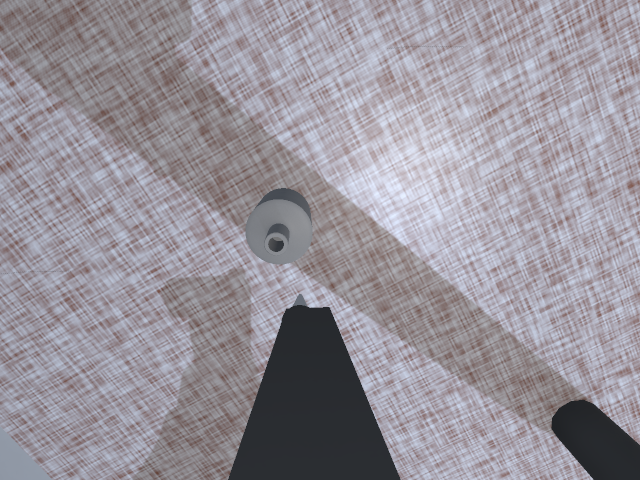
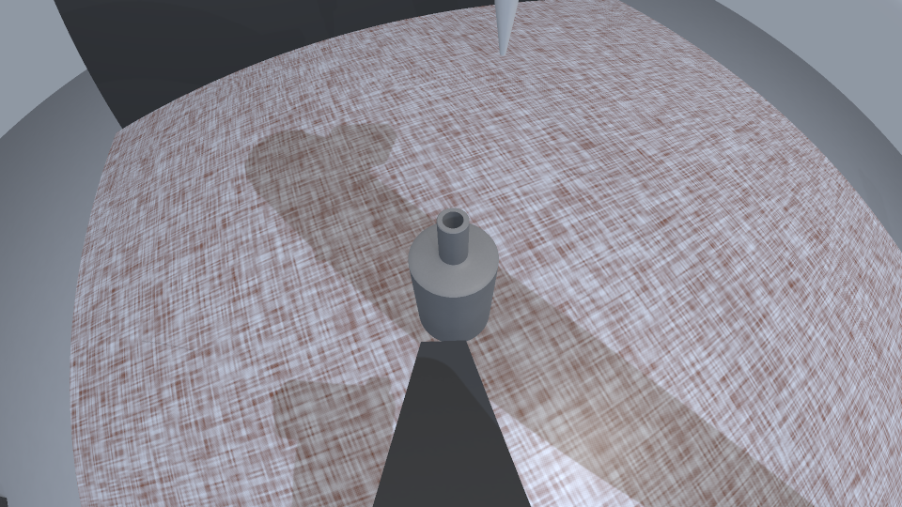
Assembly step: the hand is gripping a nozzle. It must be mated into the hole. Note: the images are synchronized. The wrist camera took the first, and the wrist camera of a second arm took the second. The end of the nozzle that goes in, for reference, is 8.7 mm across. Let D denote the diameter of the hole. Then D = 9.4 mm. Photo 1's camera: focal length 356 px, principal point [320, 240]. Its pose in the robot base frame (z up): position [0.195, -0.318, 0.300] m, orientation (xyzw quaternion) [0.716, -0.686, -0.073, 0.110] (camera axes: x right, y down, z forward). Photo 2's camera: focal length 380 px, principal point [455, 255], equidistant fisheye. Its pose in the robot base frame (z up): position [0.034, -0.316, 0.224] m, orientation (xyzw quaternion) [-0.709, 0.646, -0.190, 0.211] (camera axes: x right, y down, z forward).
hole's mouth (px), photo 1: [276, 244]
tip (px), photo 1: [300, 296]
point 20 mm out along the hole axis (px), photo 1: [273, 254]
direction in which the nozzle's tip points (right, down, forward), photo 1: [-0.05, -0.17, 0.98]
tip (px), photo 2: [502, 54]
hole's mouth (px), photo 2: [452, 219]
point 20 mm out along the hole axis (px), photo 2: [452, 188]
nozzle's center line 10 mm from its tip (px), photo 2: [504, 23]
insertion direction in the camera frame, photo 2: [0.00, 0.54, 0.84]
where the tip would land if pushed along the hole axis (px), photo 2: [487, 219]
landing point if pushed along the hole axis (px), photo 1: [301, 242]
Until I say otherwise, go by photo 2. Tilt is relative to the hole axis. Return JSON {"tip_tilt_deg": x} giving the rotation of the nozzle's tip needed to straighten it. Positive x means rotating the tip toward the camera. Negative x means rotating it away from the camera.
{"tip_tilt_deg": -5.3}
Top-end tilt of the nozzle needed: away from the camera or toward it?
The top end needs tilting 5.3° toward the camera.
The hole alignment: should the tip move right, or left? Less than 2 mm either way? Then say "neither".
left
